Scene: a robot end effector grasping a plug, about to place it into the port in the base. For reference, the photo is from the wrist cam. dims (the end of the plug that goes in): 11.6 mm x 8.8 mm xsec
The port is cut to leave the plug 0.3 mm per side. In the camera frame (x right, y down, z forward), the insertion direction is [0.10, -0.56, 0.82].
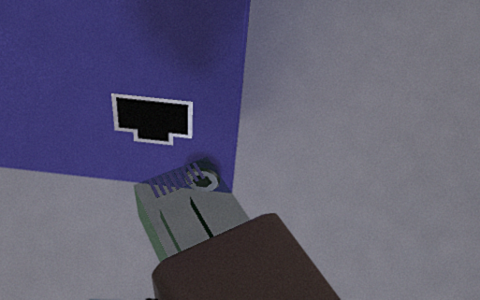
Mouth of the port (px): (152, 116)
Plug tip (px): (172, 185)
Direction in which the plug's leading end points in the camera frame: [-0.46, -0.44, 0.77]
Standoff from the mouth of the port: 13.0 mm
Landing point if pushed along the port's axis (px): (185, 122)
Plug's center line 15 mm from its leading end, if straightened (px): (151, 281)
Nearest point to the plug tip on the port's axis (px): (134, 177)

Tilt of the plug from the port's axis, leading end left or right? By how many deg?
Left, 31°

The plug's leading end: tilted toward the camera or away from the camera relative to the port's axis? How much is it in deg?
Away, 13°

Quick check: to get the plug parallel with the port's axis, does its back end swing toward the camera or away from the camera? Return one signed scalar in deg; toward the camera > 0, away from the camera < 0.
-13

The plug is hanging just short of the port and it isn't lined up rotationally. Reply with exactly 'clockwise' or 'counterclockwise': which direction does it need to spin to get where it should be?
clockwise
